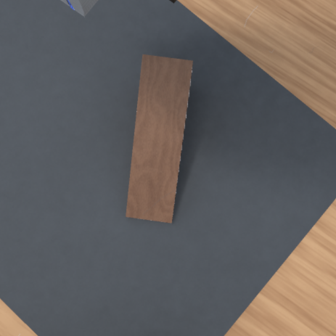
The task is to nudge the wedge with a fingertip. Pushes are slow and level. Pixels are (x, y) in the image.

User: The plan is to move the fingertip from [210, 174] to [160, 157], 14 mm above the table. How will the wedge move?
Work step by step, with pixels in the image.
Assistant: In the image, it goes mostly left.
The center of mass is at [161, 124].
The push's line passes below the center of mass.
Pushing left, below the center of mass, turns it clockwise.
Answer: It slides, and turns clockwise by about 25° (seen from above).
